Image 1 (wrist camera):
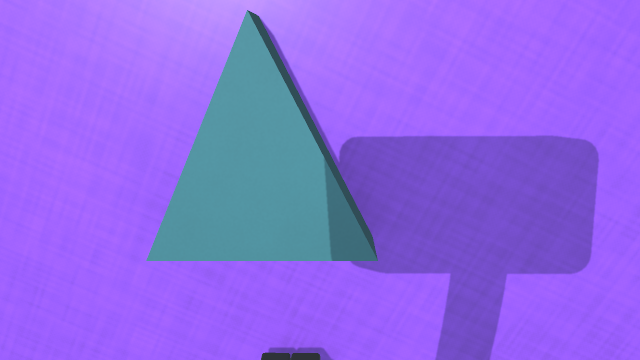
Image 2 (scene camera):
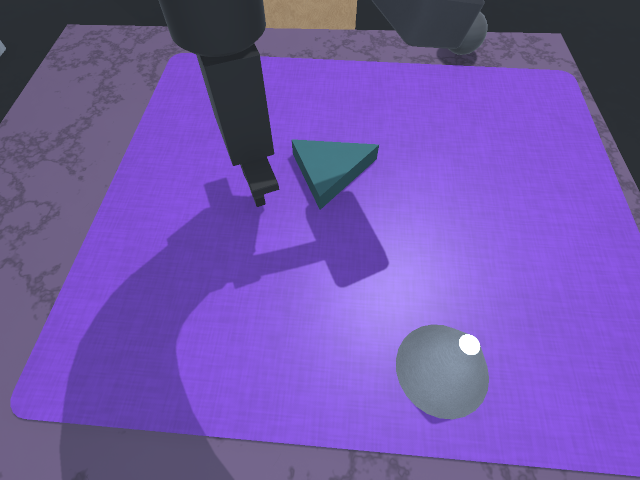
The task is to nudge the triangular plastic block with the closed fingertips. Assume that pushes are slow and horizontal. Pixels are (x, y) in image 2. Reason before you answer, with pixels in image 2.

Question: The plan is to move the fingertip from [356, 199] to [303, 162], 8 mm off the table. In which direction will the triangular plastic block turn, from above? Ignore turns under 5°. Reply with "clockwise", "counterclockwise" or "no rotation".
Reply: Center of mass: [330, 166]
Looking along the push, its line passes 11 mm left of the center of mass.
Pushing on the left turns it clockwise.
Answer: clockwise
